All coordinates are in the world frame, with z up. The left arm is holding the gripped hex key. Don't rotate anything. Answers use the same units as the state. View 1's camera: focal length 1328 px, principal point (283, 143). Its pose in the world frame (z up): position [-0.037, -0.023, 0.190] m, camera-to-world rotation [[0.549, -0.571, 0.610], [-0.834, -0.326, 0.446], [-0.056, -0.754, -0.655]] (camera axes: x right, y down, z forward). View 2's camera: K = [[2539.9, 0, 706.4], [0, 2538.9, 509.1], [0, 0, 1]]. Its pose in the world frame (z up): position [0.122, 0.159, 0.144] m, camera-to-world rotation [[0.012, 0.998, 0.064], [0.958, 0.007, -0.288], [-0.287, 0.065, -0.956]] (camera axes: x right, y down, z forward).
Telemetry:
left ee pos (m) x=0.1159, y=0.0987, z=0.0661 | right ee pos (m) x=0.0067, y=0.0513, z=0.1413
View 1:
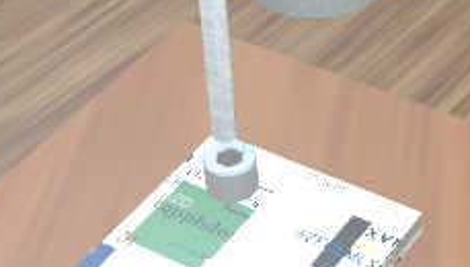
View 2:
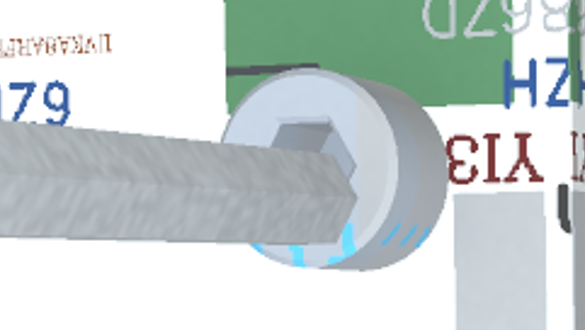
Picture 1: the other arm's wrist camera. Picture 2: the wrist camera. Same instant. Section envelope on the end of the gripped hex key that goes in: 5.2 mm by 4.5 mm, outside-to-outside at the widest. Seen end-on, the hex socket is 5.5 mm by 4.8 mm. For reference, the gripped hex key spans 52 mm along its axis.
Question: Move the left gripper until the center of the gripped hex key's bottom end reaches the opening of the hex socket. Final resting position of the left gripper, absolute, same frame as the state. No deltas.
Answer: x=0.1140, y=0.0966, z=0.0630
